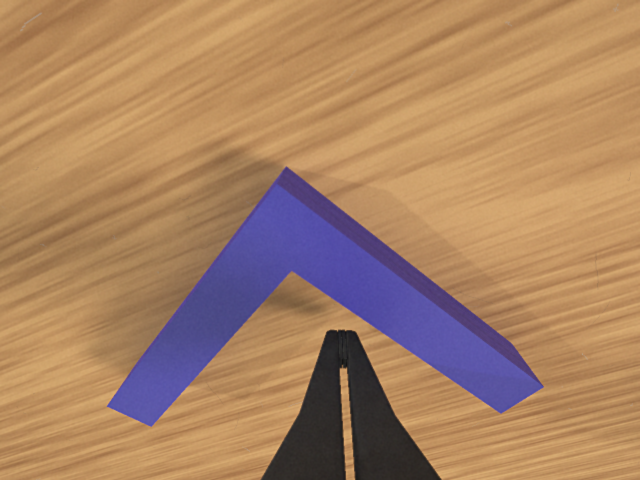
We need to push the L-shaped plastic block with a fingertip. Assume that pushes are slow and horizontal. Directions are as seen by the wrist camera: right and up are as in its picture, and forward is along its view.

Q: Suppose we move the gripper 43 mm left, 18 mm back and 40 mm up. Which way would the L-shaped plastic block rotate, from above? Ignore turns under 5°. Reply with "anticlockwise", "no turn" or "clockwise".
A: no turn

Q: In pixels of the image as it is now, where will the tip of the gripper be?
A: (235, 247)

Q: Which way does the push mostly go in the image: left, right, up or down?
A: left

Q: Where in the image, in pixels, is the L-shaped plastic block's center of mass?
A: (309, 311)
